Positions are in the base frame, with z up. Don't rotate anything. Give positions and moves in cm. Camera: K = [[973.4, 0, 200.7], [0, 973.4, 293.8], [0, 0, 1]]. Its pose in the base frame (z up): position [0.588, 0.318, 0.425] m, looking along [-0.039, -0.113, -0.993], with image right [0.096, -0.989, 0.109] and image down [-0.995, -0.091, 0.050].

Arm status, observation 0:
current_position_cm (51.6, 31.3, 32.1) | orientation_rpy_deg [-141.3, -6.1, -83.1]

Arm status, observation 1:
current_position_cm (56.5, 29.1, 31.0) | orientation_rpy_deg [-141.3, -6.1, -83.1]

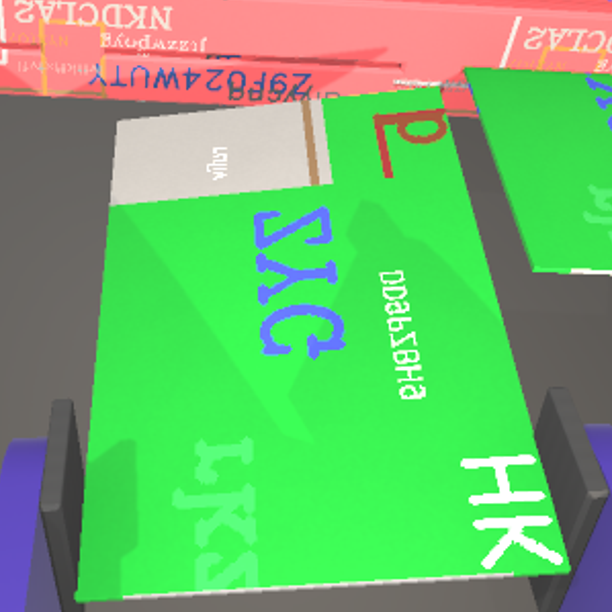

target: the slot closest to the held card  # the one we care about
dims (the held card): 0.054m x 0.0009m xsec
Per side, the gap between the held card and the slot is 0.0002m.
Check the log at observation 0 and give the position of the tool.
(51.6, 31.3, 32.1)

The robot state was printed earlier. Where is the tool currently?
(56.5, 29.1, 31.0)

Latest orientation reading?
[-141.3, -6.1, -83.1]

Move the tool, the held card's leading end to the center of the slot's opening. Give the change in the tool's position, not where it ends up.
(1.0, 0.2, -1.4)
